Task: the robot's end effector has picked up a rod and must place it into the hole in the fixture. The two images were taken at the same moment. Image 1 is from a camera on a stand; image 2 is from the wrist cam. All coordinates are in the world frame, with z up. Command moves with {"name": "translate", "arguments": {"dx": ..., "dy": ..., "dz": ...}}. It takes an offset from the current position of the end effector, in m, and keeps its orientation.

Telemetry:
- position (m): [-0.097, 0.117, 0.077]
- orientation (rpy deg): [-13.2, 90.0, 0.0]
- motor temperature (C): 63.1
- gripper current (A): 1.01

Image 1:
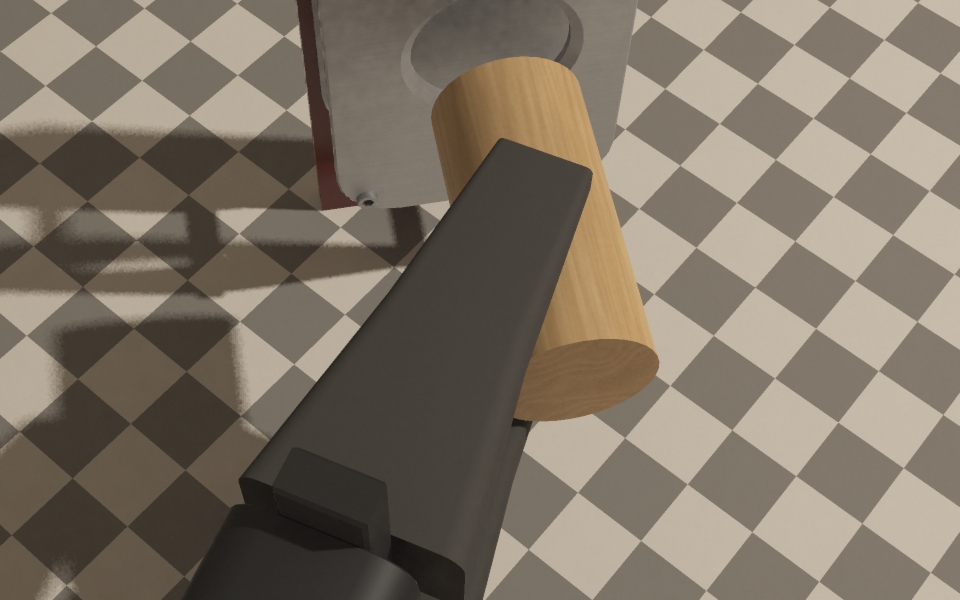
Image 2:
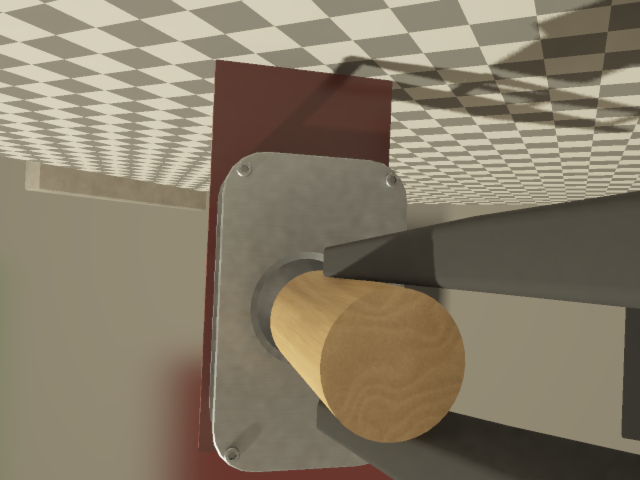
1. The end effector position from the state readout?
[-0.097, 0.117, 0.077]
